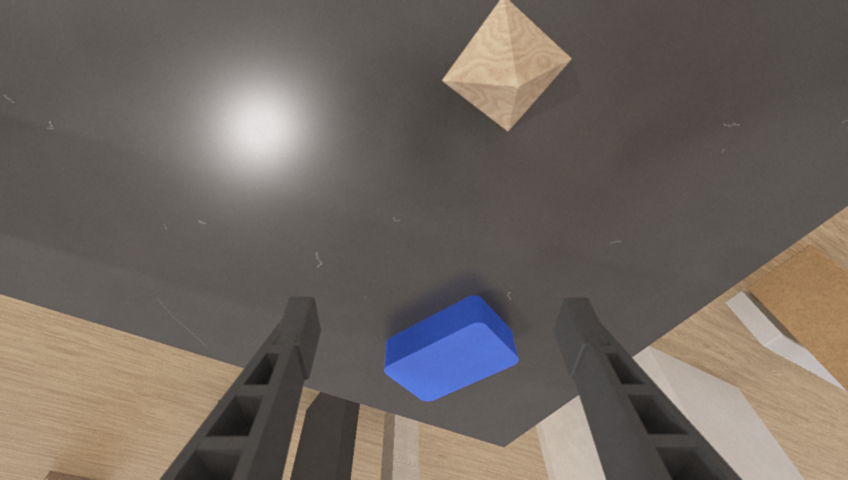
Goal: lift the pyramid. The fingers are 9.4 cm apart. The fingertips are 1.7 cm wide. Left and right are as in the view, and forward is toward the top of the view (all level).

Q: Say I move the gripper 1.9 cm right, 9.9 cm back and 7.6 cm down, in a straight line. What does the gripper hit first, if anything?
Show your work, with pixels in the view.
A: Path of the gripper's tip: (438, 314) to (458, 331)
Height above the table: 8.7 cm to 1.1 cm
Nothing is in the way.
Answer: Nothing

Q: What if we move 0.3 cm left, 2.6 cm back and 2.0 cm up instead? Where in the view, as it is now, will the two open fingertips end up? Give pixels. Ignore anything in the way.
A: (310, 399) and (551, 399)

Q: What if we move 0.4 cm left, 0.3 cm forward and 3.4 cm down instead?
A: (324, 253) and (530, 255)

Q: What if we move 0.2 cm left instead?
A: (313, 313) and (552, 314)

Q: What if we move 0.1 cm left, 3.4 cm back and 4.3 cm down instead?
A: (342, 299) and (519, 300)

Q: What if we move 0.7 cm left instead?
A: (299, 314) and (538, 315)

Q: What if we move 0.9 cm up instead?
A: (313, 332) and (564, 333)

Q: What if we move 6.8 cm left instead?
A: (141, 316) and (384, 317)

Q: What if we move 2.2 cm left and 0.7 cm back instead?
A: (265, 326) and (499, 327)
